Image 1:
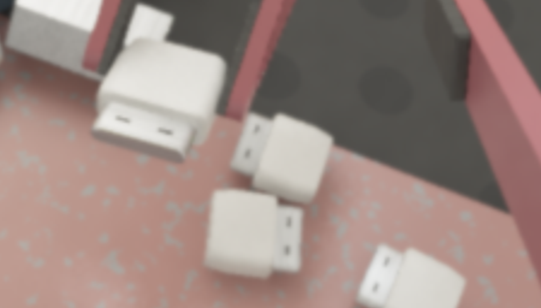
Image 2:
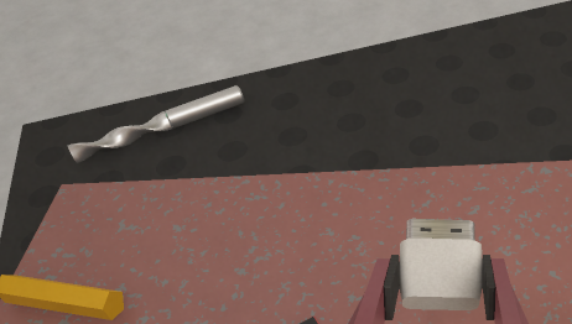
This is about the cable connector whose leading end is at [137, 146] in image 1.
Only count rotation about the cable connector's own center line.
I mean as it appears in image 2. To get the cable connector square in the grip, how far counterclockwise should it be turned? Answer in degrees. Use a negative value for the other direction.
4.5
